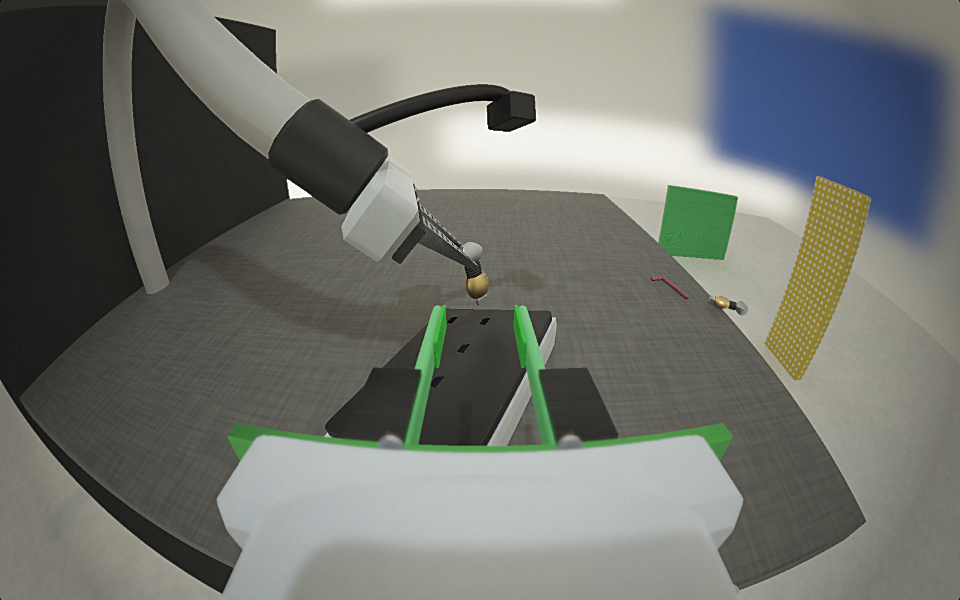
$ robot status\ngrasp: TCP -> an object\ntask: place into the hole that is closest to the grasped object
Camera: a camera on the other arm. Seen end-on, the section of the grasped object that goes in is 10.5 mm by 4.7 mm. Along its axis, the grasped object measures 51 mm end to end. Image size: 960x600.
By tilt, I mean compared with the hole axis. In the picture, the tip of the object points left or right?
right

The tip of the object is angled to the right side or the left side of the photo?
It is angled to the right side.

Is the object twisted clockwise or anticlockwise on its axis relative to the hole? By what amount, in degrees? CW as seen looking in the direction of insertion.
Hard to tell from this view: probably between 39° clockwise and 3° clockwise. A closer look or another angle would help.
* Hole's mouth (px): [484, 321]
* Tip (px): [482, 302]
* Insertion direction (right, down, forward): [0.20, 0.89, 0.41]
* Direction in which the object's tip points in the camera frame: [0.23, 0.85, 0.47]

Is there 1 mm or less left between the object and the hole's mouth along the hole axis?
No
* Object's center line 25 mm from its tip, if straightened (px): [475, 273]
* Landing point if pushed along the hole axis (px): [486, 320]
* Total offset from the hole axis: 2 mm
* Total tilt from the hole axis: 5°
